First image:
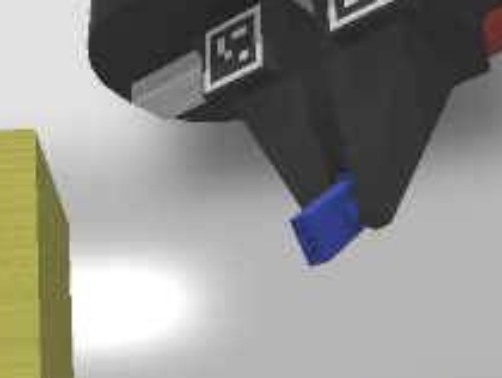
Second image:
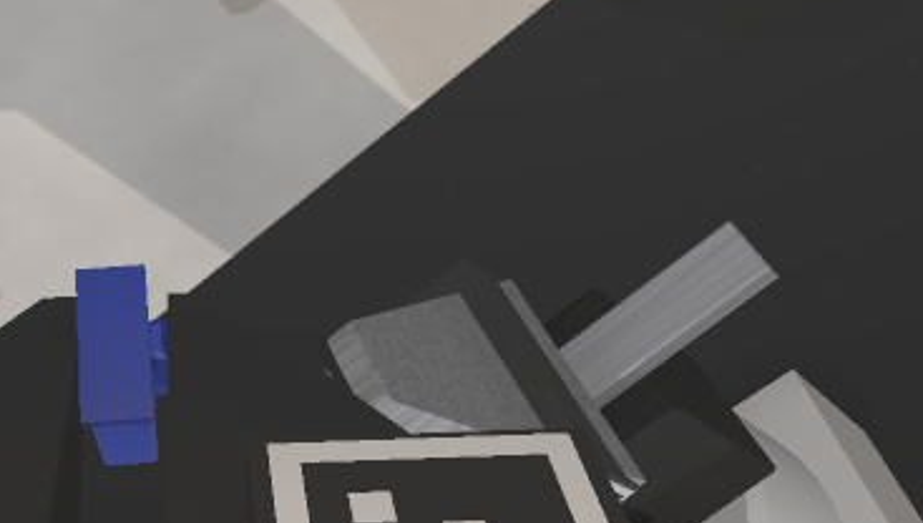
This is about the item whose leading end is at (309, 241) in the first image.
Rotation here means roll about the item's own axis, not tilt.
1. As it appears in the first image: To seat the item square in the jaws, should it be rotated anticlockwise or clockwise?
Anticlockwise
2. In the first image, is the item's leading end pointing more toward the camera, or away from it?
Toward
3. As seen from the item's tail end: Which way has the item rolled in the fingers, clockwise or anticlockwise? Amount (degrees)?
Anticlockwise, 2°
